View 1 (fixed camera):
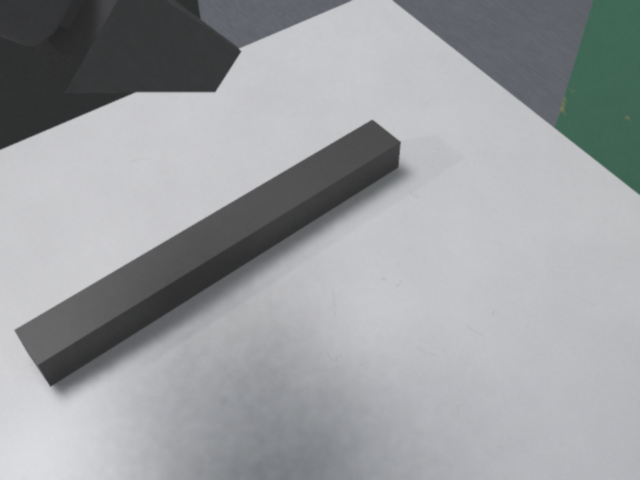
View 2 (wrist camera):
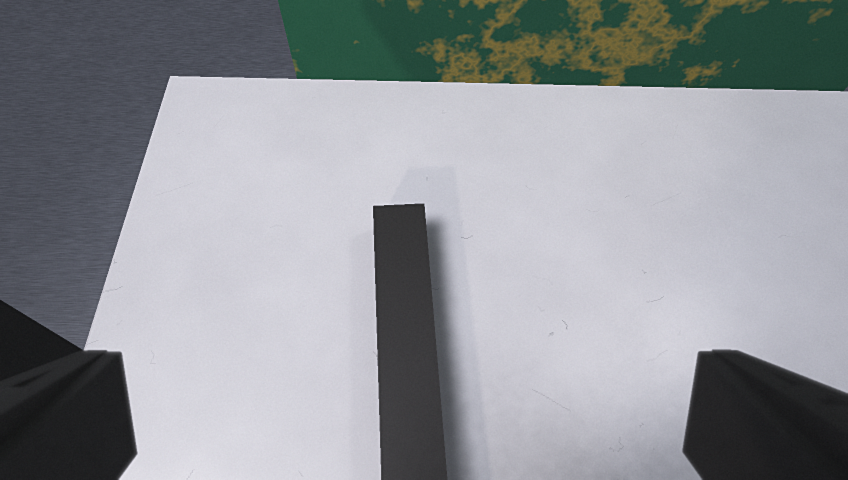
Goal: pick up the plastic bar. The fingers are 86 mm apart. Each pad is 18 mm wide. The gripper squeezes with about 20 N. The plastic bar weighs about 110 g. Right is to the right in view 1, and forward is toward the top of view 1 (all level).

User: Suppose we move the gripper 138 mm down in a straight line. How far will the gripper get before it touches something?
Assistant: All the way
